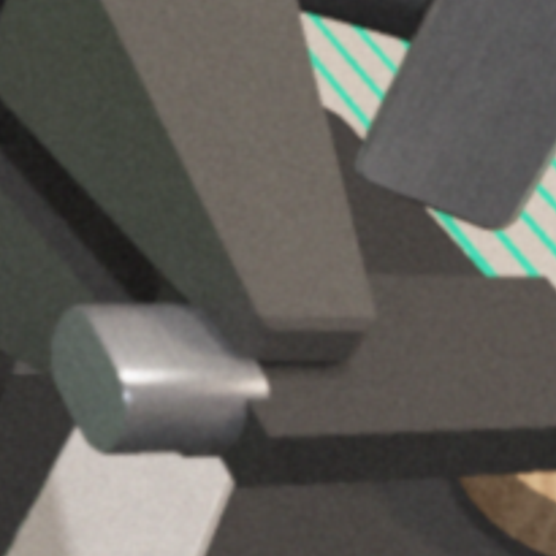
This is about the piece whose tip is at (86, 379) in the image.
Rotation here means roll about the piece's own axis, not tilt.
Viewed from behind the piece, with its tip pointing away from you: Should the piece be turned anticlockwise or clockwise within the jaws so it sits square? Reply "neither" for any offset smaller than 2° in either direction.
clockwise
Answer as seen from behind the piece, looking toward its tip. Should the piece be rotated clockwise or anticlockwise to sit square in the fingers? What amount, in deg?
clockwise, 5°
